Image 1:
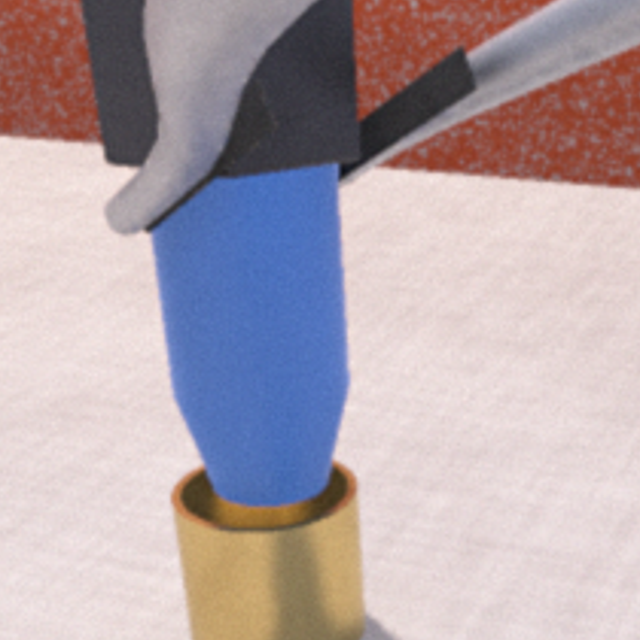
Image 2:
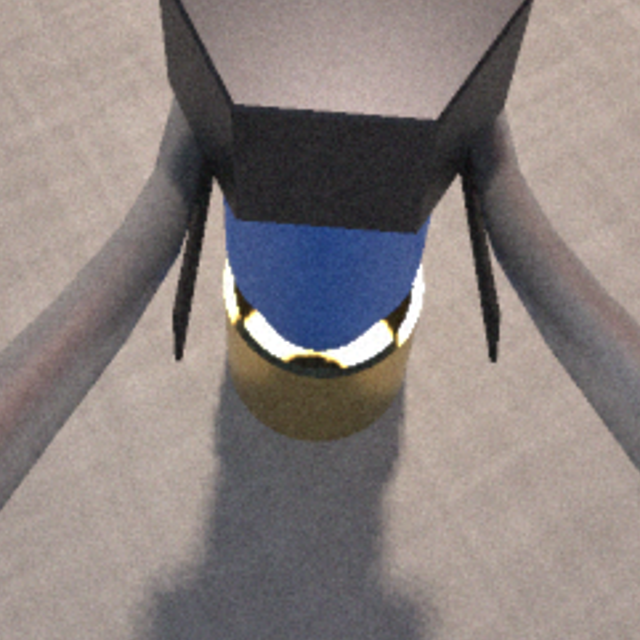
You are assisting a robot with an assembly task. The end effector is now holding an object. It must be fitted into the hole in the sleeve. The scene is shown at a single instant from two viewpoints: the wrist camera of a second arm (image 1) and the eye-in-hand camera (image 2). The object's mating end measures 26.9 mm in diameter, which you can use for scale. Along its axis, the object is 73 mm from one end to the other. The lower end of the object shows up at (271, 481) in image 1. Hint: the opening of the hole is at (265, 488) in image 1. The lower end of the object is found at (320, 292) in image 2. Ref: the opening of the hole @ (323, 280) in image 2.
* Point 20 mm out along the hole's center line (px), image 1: (253, 373)
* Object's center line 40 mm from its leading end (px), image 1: (247, 231)
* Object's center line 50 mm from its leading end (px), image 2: (335, 105)
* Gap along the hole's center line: 2.8 mm
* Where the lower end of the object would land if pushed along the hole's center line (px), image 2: (319, 301)
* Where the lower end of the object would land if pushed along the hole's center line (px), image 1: (273, 497)

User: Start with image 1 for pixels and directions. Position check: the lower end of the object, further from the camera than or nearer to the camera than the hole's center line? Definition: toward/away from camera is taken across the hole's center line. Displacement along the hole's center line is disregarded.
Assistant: Nearer

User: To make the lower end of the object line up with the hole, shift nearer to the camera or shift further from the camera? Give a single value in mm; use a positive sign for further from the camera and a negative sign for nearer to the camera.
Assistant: +3.2

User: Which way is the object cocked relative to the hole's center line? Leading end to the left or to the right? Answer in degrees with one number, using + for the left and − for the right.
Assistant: 0
